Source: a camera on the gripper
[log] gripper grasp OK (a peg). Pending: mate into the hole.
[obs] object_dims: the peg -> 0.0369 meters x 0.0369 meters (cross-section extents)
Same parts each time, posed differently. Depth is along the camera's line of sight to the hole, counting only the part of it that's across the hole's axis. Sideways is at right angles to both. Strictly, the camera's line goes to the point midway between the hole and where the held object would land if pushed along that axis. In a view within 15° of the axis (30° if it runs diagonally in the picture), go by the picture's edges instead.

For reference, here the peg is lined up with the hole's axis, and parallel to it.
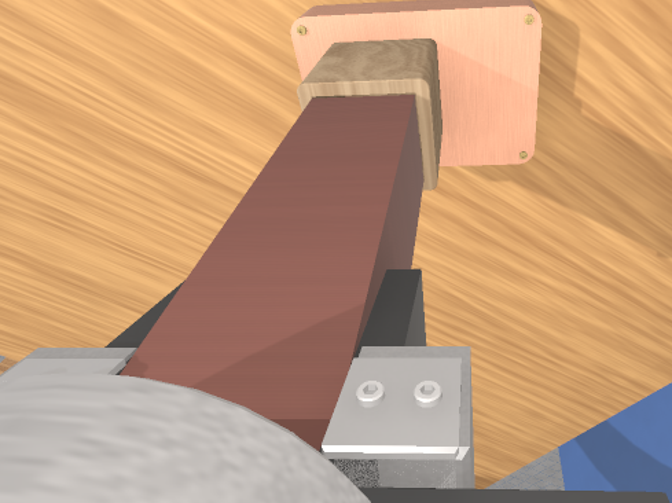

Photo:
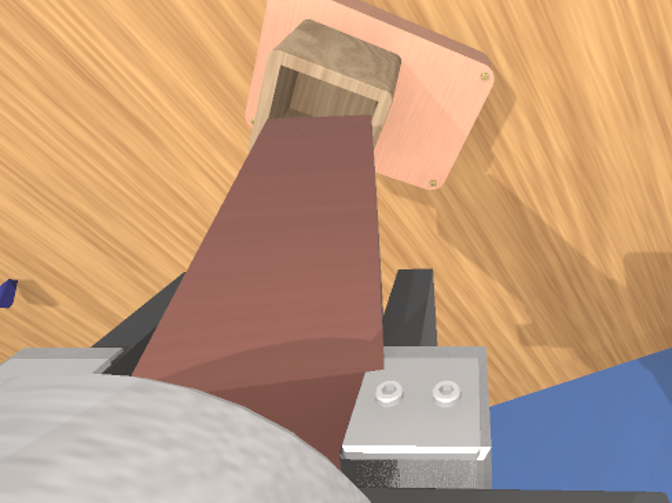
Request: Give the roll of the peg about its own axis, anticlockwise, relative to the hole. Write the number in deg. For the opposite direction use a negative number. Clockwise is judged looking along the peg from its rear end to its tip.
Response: 22
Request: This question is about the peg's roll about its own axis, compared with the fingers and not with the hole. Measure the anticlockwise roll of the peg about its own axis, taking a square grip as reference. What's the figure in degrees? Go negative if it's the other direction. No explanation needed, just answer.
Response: -4
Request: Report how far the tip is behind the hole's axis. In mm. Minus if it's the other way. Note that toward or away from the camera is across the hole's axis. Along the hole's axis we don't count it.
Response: 6
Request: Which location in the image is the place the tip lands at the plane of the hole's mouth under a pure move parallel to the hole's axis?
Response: [332, 147]

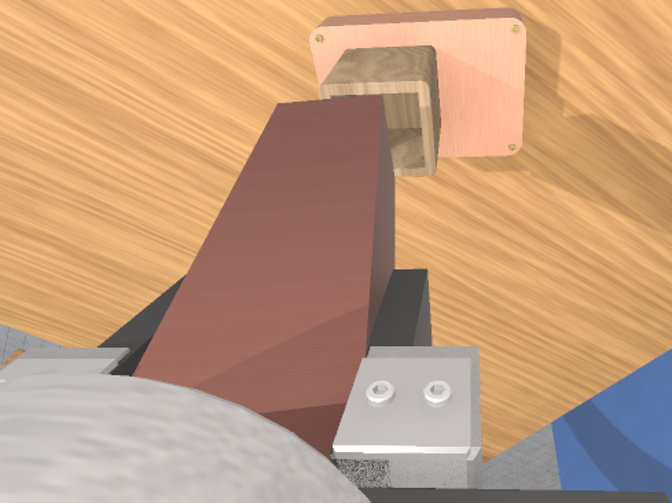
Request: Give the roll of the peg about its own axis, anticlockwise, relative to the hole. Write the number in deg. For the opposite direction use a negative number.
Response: 0
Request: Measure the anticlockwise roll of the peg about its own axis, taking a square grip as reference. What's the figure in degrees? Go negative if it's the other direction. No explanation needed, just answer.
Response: 0
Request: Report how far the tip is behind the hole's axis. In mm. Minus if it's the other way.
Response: -6
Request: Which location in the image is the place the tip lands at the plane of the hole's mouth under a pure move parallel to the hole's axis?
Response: [356, 109]

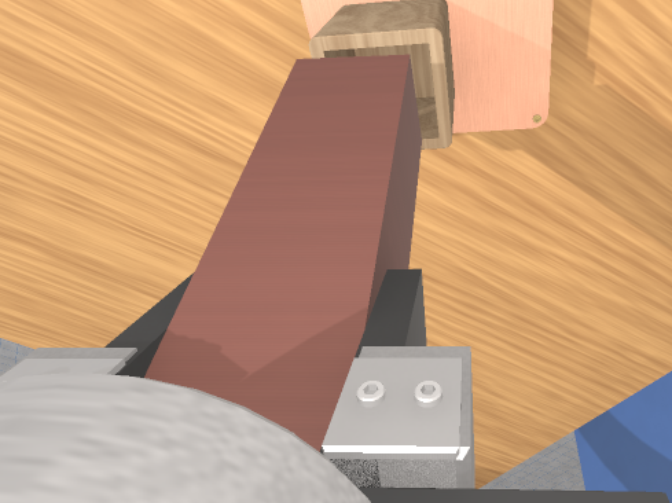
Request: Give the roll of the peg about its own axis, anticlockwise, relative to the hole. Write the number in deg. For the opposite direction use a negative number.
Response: -2
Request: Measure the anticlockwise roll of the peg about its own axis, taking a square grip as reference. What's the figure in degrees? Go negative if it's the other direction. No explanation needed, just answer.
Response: 0
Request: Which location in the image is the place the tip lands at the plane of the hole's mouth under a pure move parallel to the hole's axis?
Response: [369, 90]

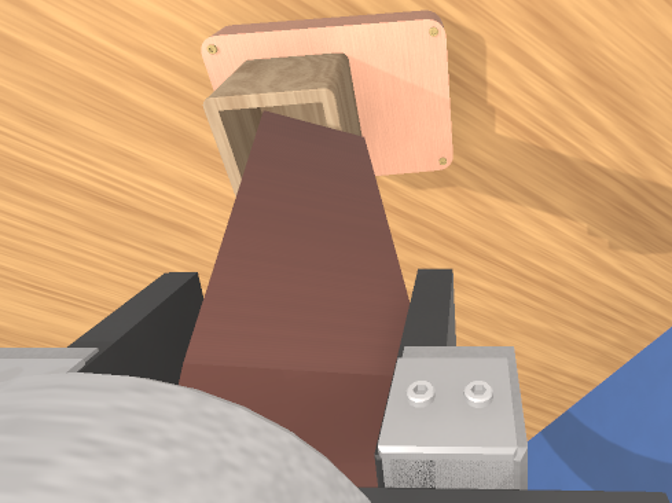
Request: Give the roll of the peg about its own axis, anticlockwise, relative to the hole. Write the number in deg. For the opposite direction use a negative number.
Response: -26
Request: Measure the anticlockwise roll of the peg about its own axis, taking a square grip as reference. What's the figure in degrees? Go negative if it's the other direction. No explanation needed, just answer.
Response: -25
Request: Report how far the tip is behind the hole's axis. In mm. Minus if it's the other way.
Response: 0
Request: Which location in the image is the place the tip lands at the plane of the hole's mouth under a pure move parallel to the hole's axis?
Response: [306, 161]

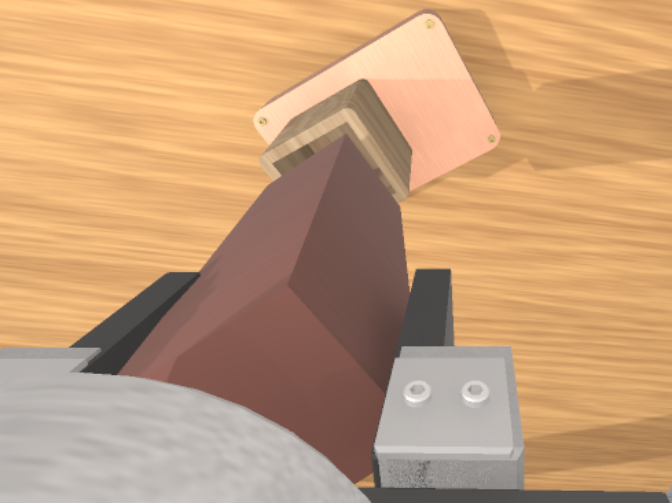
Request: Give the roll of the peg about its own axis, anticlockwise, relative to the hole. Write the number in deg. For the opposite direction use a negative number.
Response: 3
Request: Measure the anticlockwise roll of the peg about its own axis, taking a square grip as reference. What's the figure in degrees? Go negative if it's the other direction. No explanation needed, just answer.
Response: 30
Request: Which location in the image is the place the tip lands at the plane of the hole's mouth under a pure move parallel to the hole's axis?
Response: [342, 179]
